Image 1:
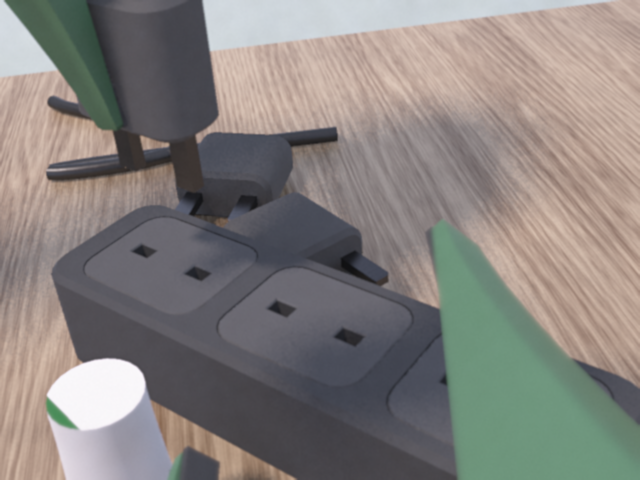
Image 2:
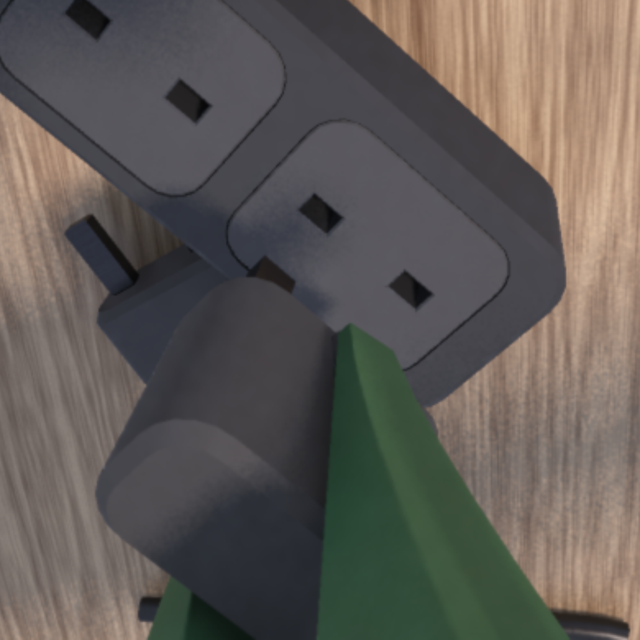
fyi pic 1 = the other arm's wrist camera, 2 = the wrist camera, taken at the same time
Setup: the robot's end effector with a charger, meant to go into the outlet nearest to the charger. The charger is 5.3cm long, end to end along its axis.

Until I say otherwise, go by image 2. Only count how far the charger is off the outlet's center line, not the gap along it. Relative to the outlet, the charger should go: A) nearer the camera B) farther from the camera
B
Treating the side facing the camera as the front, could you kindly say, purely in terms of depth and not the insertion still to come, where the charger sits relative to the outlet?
In front of it
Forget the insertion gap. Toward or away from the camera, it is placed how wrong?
Too much toward the camera
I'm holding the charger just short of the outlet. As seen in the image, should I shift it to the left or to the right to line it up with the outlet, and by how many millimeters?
To the right, 4 mm
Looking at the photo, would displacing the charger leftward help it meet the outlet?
No
